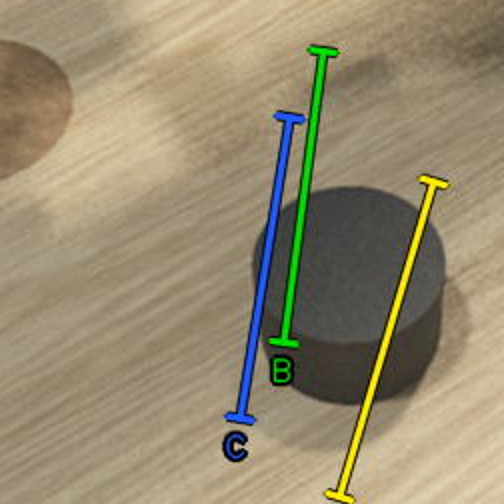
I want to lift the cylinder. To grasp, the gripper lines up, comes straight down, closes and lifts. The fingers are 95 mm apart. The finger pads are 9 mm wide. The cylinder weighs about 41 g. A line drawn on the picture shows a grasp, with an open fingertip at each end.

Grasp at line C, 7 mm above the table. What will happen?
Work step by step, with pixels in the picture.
Open fingertips: [240, 418] and [289, 117]
Way in: clear.
The fingers overlap it by 21 mm from their tips.
They only catch its edge, so the first finger pushes it aside.
Answer: A finger catches its edge, and pushes it aside.
